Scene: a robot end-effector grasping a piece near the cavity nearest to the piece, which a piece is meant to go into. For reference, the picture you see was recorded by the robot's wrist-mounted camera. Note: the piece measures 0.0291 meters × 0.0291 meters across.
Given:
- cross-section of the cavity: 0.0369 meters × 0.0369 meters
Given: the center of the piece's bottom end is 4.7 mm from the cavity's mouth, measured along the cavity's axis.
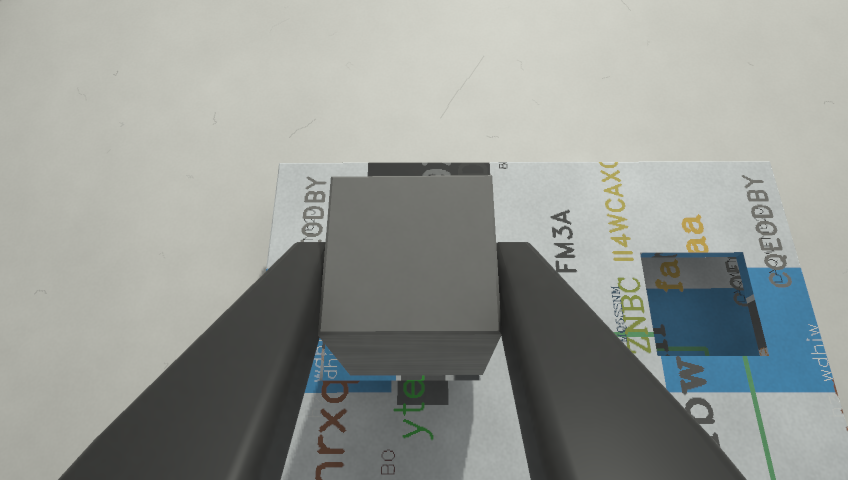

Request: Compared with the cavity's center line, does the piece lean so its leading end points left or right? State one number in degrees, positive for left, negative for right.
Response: -0.5
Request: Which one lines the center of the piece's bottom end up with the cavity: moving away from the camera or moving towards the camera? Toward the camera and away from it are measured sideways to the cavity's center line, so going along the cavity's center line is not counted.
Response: away
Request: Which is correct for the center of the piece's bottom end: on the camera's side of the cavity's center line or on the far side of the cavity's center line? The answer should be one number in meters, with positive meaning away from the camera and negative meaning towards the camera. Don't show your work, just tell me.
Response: -0.0040
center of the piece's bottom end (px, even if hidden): (416, 311)
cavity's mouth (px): (401, 302)
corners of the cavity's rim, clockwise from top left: (330, 233), (474, 232), (480, 380), (319, 380)
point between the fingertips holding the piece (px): (412, 259)
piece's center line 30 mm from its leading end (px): (411, 264)
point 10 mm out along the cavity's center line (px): (399, 290)
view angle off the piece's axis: 16.5 degrees
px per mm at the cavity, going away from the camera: 4.0
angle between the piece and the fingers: 51.4 degrees
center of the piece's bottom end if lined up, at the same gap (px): (400, 296)
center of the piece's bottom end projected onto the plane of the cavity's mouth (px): (417, 317)
